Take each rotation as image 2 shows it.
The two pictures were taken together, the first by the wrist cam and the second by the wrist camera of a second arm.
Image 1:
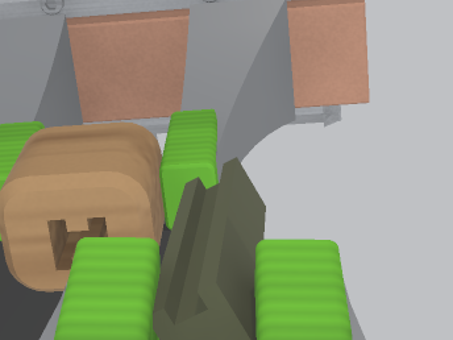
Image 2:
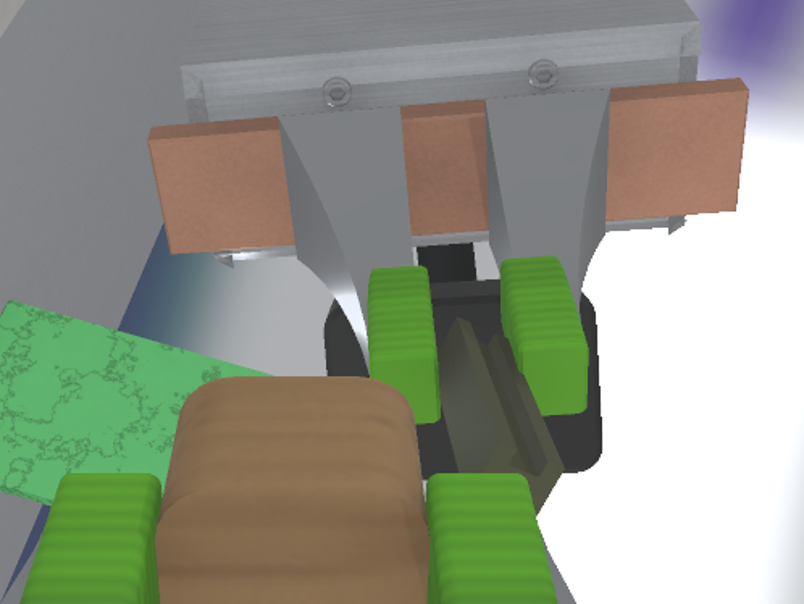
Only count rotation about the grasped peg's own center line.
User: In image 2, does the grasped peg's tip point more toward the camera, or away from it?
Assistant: toward
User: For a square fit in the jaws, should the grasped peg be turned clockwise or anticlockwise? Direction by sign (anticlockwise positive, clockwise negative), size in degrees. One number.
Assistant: 30.0
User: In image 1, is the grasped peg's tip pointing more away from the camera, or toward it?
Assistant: away
